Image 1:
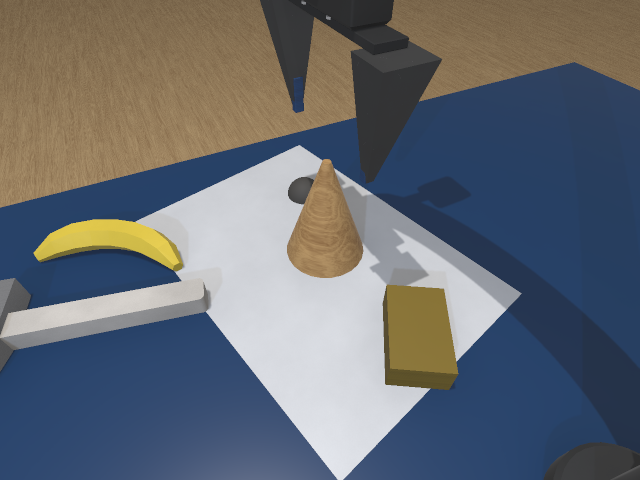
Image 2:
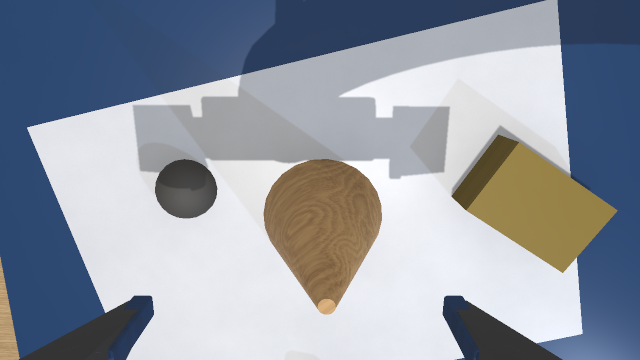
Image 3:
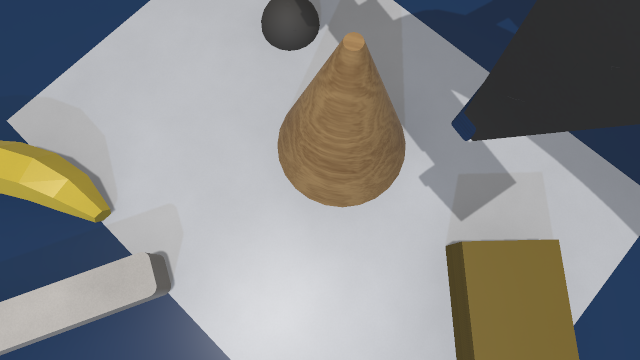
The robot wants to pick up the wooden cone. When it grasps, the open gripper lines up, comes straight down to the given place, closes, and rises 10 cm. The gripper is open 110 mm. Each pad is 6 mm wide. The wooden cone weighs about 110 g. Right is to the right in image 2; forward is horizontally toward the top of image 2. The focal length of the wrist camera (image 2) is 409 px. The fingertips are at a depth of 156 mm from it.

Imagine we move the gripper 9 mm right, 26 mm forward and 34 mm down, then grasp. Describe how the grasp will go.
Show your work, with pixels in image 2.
Open fingertips: [197, 209] and [444, 210]
Their height above the table: 82 mm
Way in: clear.
Between the pads: nothing. They close 19 mm to the side of it.
Answer: The fingers miss it, and close on air.

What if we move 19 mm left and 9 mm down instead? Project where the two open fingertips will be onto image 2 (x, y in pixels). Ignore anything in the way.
[115, 292] and [389, 292]
